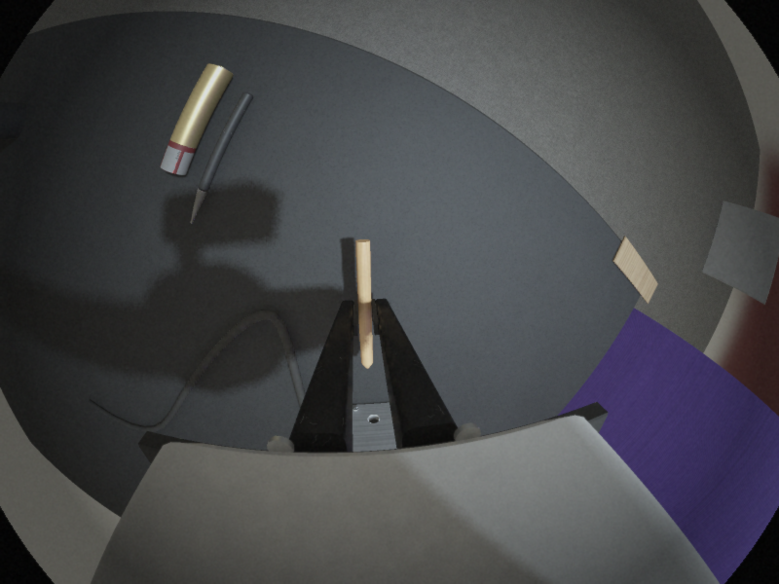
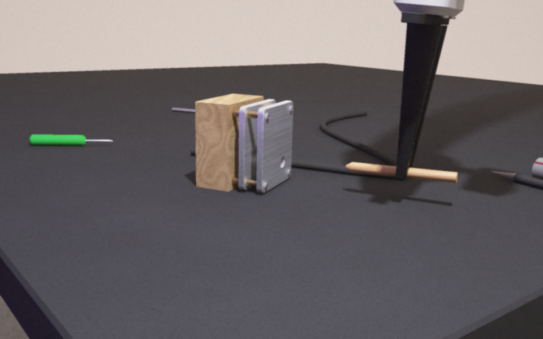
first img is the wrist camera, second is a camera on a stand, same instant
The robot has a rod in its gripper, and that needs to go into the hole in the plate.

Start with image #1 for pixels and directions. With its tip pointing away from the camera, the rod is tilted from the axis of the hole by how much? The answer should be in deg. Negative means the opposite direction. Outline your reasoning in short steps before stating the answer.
If it were straight, the rod would be seen about 53° from end-on
It's seen about 51° from end-on
Its rear end leans 53 - 51 = 2° towards the camera, so its tip points away from the camera
=> 2
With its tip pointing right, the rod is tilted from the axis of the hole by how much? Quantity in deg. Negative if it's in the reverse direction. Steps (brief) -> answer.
Tip at (367, 367)
50 mm back along its center line: (364, 291)
If it were straight, that would be at (362, 290)
The difference has a component of 1.4 px right
At about 1.91 px/mm, that's 1.4 / 1.91 = 0.7 mm
Its rear end leans asin(0.7 / 50) = 1° that way, so its tip points left
=> -1
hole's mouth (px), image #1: (373, 418)
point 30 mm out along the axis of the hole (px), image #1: (371, 388)
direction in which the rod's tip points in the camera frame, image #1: [0.00, 0.92, 0.39]
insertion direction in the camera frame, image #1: [0.01, 0.93, 0.37]
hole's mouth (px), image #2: (282, 161)
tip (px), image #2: (346, 166)
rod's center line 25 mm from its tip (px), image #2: (380, 170)
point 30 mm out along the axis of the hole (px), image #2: (320, 166)
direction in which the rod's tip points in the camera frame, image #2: [-0.90, -0.10, 0.41]
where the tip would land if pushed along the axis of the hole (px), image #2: (283, 158)
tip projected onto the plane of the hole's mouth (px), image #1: (371, 420)
